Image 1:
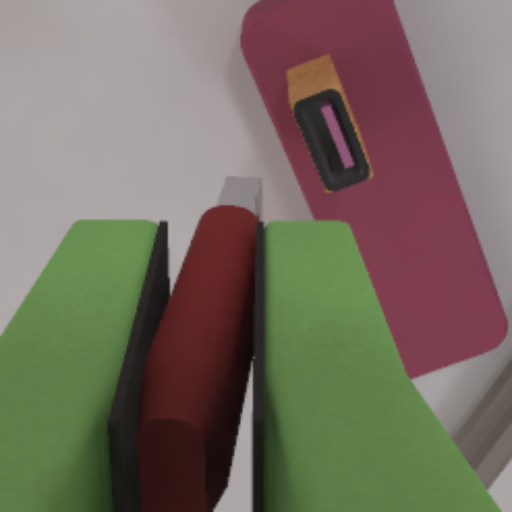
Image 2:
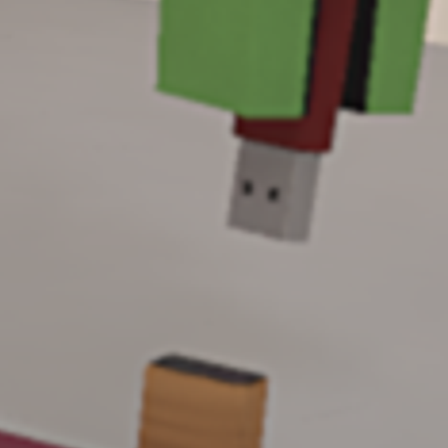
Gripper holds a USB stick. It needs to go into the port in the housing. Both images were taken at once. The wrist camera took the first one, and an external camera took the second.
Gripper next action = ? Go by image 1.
Swing the USB stick's back end 6 degrees right, pivoting on its tip. Roll it 23 degrees counterclockwise, as seen from its back end. Move the USB stick 12 mm right and 4 mm to the near side. Then slide it straight in.
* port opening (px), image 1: (332, 141)
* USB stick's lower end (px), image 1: (244, 220)
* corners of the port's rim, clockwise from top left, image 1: (300, 108), (332, 95), (363, 173), (332, 185)
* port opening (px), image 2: (207, 369)
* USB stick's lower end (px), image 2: (266, 235)
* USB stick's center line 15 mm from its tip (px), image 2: (284, 122)
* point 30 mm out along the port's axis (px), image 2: (230, 138)
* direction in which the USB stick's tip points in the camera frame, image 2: [-0.16, 0.99, 0.03]
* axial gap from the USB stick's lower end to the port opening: 16 mm
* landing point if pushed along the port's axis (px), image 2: (254, 351)
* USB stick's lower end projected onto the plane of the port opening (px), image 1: (246, 173)
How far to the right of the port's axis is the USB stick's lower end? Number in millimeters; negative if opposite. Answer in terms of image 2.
6
